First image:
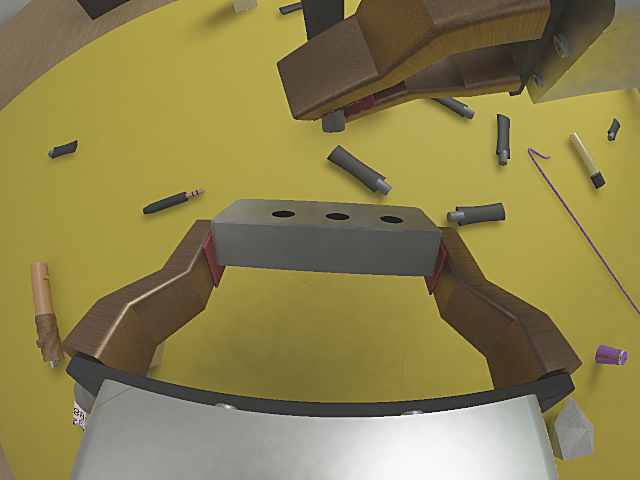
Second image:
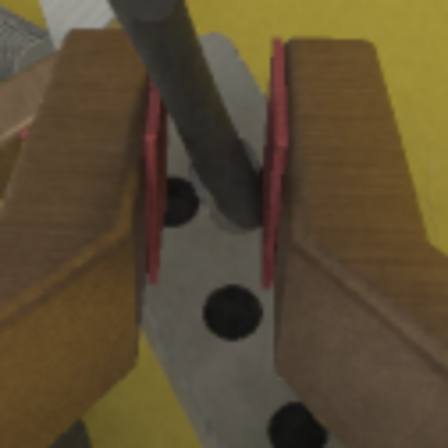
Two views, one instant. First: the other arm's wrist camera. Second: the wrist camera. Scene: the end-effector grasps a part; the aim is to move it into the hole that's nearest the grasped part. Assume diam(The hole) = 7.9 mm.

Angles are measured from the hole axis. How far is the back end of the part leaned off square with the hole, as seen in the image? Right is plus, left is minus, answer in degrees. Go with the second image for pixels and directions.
-13°
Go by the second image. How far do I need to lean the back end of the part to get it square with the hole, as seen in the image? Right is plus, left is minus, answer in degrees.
13°
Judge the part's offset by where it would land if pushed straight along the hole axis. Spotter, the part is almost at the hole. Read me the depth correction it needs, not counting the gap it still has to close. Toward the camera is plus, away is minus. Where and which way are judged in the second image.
+3 mm
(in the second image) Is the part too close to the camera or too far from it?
Too far
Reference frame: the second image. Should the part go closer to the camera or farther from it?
Closer
